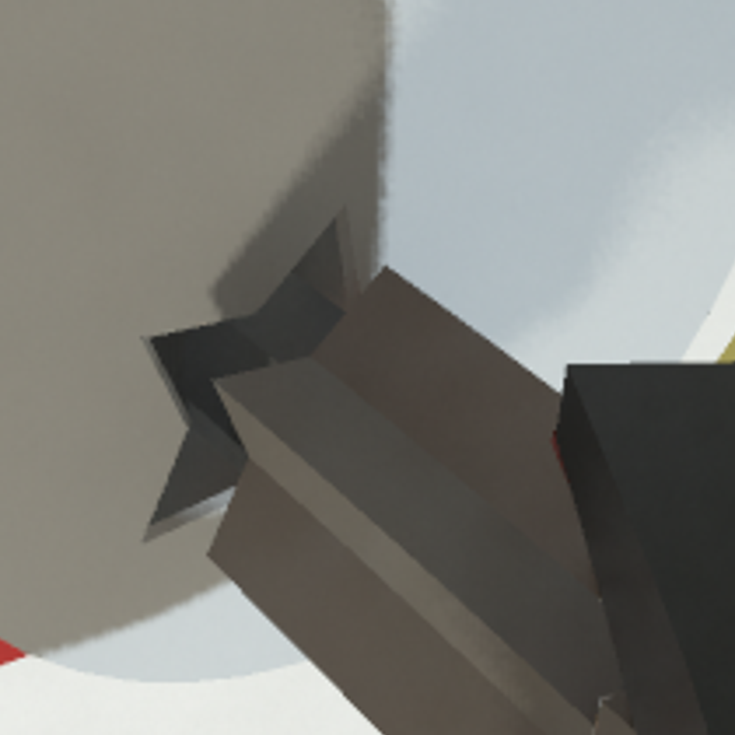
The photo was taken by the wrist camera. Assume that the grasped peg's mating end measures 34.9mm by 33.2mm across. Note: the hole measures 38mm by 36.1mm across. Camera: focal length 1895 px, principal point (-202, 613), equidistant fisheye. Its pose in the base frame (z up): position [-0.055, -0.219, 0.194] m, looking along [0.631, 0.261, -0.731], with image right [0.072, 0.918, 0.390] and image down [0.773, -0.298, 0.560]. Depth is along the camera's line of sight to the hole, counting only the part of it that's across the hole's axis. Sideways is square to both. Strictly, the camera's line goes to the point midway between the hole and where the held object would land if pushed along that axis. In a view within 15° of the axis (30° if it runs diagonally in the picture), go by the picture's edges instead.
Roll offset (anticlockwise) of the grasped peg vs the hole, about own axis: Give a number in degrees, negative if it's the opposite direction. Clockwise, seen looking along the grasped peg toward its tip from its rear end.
0
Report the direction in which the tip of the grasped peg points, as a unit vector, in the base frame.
[-0.01, -0.01, -1.00]
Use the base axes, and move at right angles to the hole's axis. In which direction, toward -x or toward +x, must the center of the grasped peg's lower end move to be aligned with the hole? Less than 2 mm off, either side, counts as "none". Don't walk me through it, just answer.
none
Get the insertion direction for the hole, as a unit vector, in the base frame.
[0.00, 0.00, -1.00]
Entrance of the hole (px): (284, 394)
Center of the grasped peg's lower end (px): (329, 426)
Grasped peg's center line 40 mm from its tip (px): (588, 653)
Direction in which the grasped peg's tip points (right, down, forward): [-0.40, -0.56, 0.72]
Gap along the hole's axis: 7.6 mm
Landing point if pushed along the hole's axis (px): (287, 390)
